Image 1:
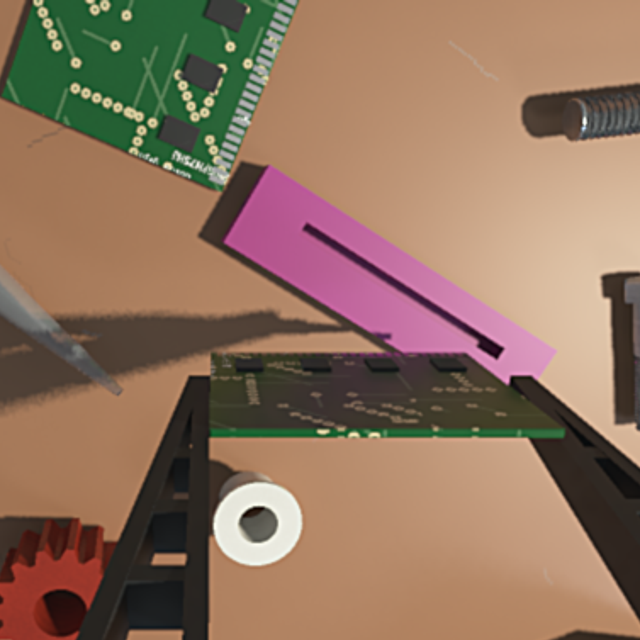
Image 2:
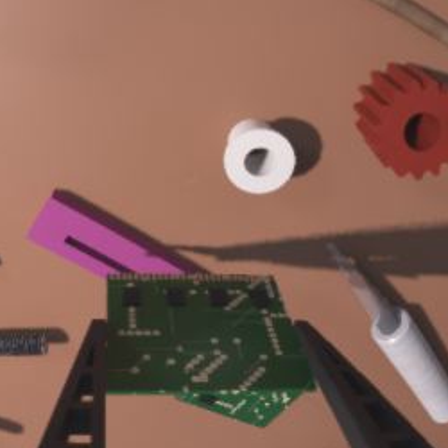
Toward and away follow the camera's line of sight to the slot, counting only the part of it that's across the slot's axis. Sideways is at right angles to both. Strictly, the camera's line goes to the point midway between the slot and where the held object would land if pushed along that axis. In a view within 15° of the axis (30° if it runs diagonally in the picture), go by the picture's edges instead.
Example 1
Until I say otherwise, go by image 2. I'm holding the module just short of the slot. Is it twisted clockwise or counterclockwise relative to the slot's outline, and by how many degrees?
Counterclockwise, 31.2 degrees.
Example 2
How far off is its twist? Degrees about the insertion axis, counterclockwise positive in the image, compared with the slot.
+31.2
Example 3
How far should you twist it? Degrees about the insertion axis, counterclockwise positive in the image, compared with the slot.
-31.2
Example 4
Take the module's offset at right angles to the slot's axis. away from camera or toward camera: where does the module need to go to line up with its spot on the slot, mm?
away from camera, 11.4 mm
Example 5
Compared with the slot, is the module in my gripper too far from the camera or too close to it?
It's too close to the camera.
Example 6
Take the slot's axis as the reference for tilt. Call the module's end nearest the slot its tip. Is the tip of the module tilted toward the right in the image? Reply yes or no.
no
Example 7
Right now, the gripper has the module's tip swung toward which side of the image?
Left
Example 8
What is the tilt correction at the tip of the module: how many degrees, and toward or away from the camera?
2.7° toward the camera
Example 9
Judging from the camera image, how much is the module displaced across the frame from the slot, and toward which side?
20.1 mm toward the right
